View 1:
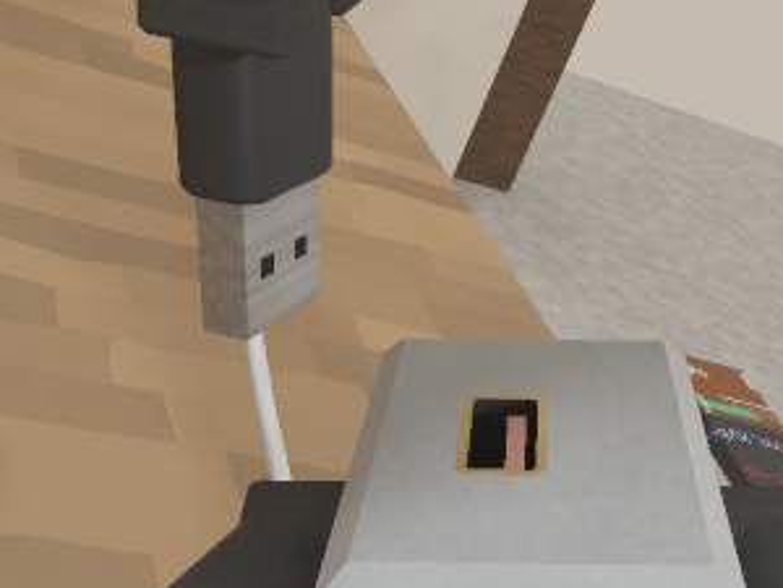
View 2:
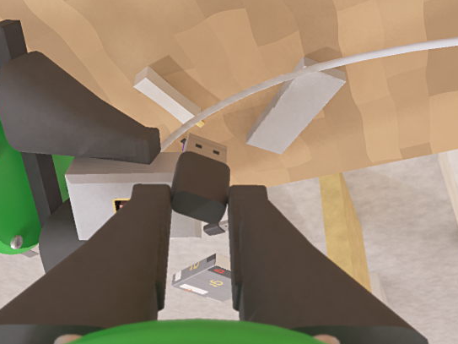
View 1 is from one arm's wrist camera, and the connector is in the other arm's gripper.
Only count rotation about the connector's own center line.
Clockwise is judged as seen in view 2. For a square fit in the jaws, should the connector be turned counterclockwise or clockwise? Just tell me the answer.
Counterclockwise
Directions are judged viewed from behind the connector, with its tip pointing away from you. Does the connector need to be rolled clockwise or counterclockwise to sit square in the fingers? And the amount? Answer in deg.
Counterclockwise, 20 degrees
